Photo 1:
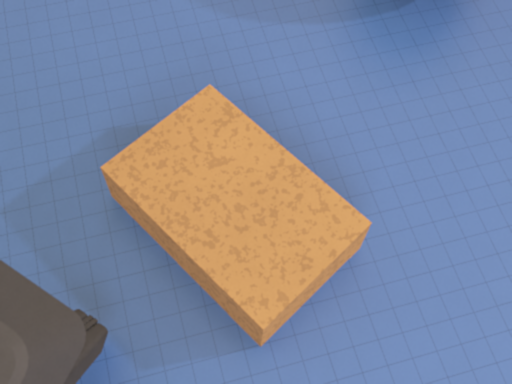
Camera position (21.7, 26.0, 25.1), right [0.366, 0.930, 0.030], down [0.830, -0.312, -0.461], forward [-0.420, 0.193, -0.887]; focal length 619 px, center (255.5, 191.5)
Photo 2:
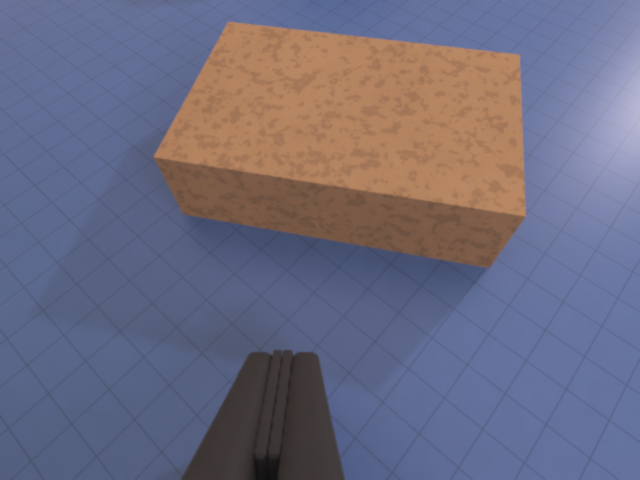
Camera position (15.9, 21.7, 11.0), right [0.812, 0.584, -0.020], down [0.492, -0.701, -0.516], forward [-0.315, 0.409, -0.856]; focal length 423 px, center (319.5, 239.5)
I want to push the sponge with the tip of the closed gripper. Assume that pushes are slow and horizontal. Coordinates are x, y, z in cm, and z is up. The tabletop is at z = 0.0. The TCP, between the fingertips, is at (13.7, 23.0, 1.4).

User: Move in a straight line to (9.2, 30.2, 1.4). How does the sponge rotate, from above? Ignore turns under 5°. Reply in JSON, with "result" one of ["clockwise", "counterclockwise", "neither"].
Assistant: {"result": "clockwise"}

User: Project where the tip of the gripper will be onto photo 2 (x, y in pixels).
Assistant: (311, 110)

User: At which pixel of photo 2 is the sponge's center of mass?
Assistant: (349, 135)

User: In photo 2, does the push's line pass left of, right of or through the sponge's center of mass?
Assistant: Left of it
